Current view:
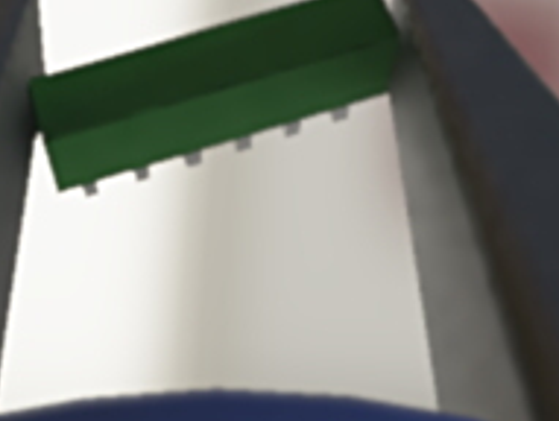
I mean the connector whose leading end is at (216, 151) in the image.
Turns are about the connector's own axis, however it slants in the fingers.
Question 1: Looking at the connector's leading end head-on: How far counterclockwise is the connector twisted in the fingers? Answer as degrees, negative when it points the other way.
-18

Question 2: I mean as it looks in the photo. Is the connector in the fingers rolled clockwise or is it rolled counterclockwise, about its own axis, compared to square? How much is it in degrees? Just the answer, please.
18° counterclockwise

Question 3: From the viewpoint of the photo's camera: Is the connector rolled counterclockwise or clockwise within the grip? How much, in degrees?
18° counterclockwise

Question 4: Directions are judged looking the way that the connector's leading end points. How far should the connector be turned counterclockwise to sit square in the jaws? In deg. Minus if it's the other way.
-18
